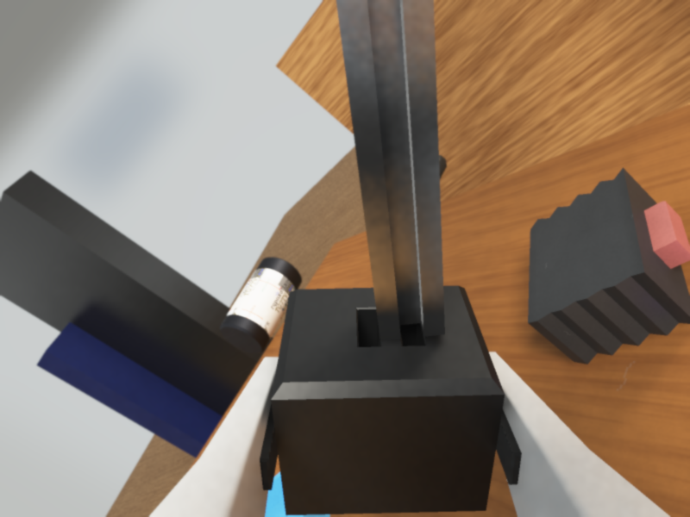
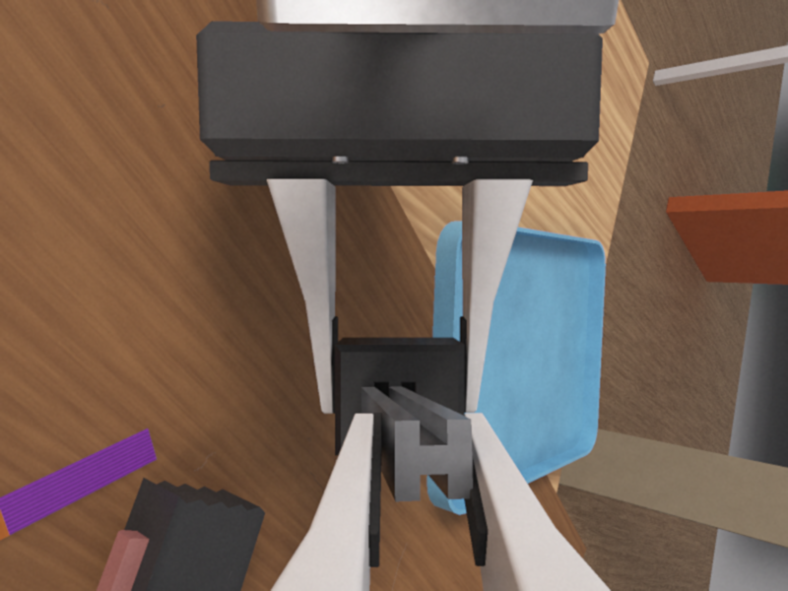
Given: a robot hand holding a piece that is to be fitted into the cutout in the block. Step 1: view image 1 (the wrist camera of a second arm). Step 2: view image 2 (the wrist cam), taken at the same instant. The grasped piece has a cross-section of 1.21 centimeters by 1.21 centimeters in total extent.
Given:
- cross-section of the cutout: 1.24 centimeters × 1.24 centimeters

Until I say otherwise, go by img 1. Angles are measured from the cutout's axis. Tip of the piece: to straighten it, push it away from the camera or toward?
Toward
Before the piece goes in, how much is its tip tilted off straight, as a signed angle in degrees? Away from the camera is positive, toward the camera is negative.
+6°
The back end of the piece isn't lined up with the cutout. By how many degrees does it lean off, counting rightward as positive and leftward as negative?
-5°
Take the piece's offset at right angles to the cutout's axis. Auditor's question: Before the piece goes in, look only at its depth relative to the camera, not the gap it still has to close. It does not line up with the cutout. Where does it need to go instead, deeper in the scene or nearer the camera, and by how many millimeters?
Nearer the camera, 1 mm
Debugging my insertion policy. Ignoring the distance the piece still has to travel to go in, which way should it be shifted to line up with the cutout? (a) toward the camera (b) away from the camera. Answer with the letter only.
a
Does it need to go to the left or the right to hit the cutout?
left
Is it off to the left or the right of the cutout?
right
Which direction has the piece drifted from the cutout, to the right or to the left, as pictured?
It has drifted to the right.
